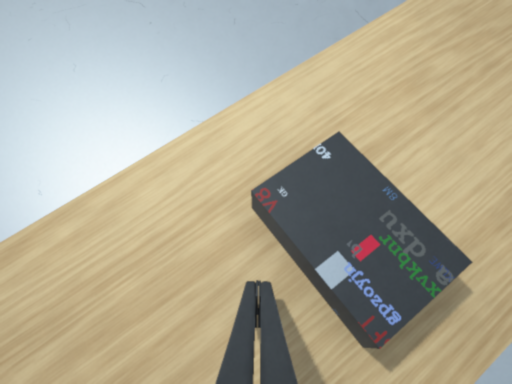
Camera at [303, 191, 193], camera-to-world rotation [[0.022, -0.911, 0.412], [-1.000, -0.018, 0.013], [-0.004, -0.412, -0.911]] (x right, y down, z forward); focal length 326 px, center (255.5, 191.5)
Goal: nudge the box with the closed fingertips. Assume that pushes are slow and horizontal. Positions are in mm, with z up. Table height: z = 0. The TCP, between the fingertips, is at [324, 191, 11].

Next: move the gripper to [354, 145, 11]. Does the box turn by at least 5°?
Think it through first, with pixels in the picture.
The push goes from [258, 295] to [340, 241].
In the picture, it goes mostly right.
The center of mass is at [349, 232].
The push's line passes through the center of mass.
Pushing right, through the center of mass, slides it with almost no turn.
Answer: No

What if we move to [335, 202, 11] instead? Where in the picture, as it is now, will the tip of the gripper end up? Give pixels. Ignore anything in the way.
[238, 273]

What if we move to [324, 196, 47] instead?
[245, 284]

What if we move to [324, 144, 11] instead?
[345, 297]
